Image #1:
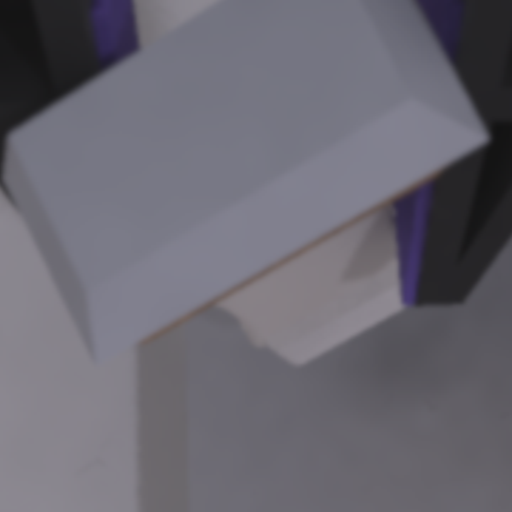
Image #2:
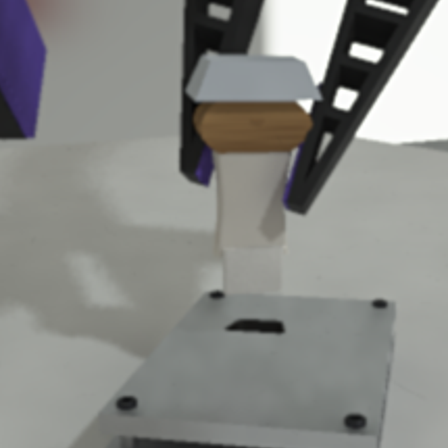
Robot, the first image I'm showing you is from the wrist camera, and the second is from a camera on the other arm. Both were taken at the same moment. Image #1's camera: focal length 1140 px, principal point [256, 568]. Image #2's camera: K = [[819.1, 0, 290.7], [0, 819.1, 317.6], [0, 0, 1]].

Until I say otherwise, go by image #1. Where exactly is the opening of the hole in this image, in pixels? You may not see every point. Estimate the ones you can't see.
[359, 252]

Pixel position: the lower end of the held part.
[338, 296]

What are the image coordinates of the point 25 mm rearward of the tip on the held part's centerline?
[304, 252]

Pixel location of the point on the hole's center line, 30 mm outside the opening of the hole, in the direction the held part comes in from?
[313, 173]

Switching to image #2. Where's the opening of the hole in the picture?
[257, 325]

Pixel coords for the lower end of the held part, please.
[249, 286]

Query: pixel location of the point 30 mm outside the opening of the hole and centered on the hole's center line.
[256, 234]

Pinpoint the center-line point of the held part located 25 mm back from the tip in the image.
[251, 206]

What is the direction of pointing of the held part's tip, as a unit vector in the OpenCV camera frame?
[-0.04, 0.91, 0.41]

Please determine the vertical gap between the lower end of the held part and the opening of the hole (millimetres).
16.4

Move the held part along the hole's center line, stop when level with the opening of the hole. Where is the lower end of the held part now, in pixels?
[250, 337]

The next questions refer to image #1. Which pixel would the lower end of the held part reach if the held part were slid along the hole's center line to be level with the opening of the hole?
[361, 327]

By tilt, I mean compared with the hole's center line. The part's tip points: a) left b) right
a

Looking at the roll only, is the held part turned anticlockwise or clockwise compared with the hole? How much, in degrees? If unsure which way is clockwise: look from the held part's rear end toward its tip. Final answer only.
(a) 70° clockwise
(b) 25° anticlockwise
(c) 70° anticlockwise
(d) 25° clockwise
b

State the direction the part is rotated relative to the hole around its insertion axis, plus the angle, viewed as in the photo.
counterclockwise, 25°

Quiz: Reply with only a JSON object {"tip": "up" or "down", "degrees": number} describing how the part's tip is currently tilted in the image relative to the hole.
{"tip": "up", "degrees": 4}

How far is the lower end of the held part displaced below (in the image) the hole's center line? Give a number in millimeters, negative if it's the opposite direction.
10.6
